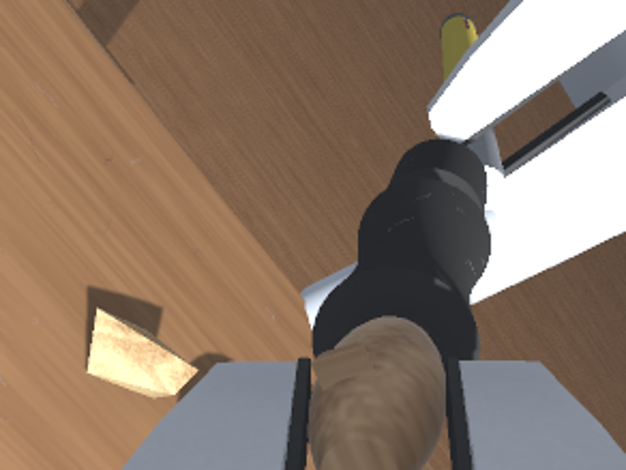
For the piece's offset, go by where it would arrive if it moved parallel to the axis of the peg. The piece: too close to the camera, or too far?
Too close

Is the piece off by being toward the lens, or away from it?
Toward the lens, 1.7 mm.

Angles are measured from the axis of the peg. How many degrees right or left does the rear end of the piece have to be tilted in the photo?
5° right.

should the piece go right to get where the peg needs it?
yes

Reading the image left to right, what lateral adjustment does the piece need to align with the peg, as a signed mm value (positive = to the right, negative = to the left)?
+6.6 mm

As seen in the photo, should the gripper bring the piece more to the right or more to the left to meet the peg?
It should bring it more to the right.
